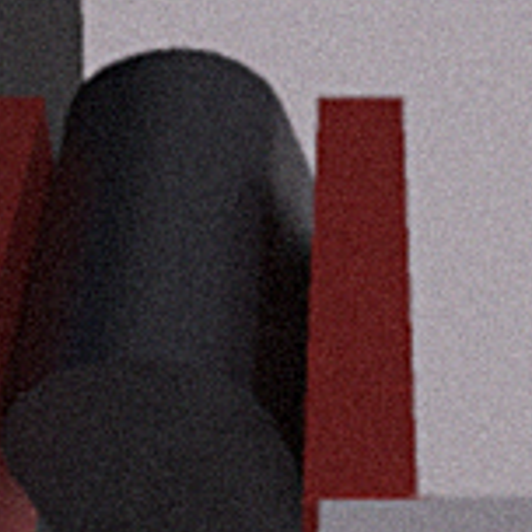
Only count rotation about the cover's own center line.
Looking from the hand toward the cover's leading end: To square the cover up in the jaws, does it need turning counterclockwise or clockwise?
Clockwise

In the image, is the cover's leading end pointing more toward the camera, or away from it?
Away

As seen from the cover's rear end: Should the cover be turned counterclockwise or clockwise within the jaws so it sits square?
Clockwise

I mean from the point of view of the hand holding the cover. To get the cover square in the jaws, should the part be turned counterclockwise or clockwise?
Clockwise

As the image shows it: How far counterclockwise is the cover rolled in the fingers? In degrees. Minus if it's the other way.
17
